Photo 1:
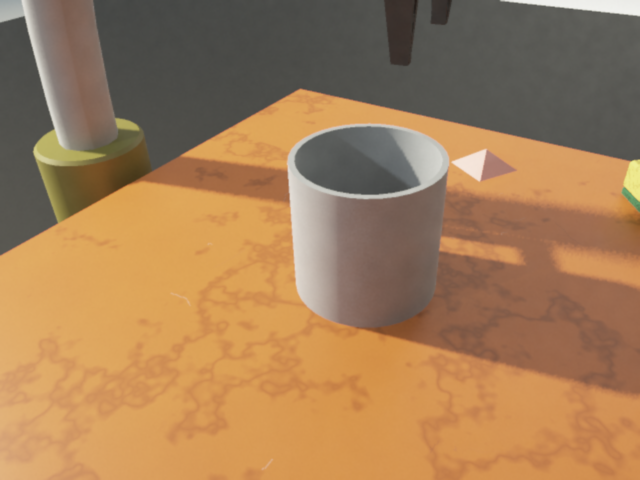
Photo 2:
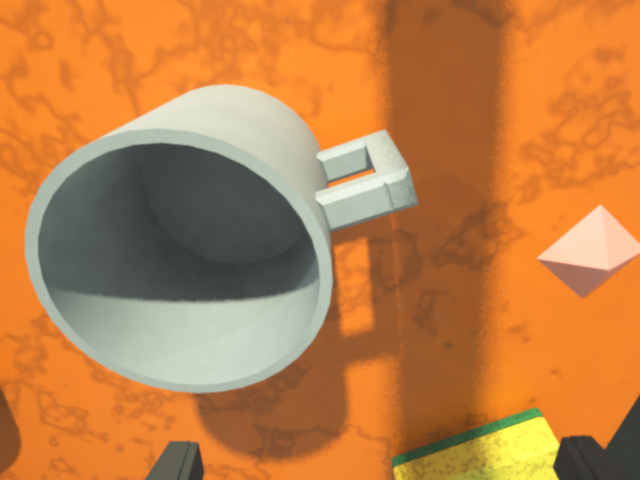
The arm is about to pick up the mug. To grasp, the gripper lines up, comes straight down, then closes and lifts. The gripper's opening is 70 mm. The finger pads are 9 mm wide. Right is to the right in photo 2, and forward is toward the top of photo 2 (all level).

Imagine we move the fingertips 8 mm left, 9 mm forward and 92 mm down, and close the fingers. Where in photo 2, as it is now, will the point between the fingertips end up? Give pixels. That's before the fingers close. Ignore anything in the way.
(330, 222)

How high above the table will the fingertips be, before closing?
40 mm

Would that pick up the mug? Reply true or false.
true

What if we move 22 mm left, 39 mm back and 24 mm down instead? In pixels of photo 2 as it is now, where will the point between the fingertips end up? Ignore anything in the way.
(284, 473)

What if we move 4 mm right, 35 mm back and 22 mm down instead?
(374, 469)
